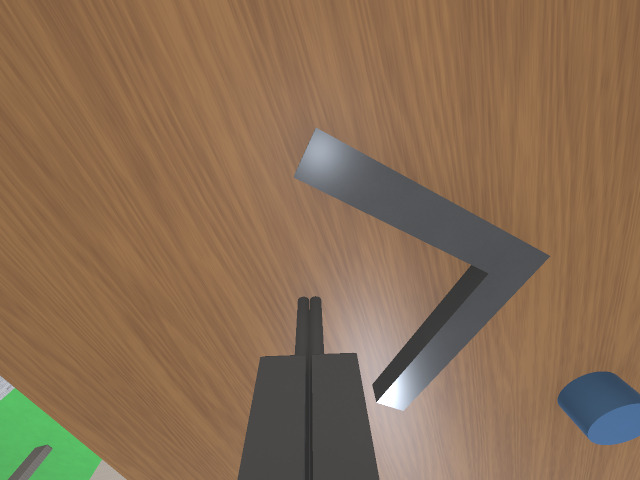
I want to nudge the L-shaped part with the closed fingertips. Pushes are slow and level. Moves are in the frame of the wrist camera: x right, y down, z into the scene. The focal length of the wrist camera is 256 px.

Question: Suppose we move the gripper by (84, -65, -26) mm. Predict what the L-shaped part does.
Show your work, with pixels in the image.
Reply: The push goes from (309, 303) to (524, 150).
In the image, it goes mostly right.
The center of mass is at (431, 281).
The push's line passes above the center of mass.
Pushing right, above the center of mass, turns it clockwise.
Answer: It slides, and turns clockwise by about 35° (seen from above).

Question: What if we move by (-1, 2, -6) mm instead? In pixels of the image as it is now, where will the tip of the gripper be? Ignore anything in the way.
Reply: (306, 311)
